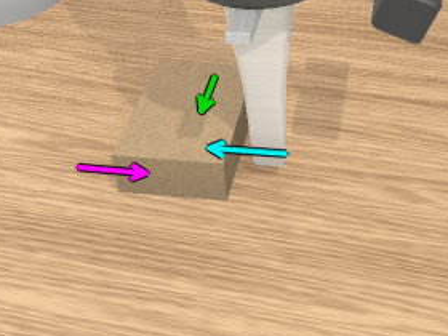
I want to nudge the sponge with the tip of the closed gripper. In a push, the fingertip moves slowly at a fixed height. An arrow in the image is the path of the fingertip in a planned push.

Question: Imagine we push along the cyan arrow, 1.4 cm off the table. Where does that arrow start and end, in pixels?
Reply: From (285, 153) to (209, 148)

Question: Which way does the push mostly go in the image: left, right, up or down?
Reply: left

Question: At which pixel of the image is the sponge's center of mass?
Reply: (190, 125)

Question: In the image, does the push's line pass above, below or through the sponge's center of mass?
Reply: Below it

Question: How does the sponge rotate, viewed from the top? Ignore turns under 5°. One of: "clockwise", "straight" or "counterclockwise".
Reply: clockwise
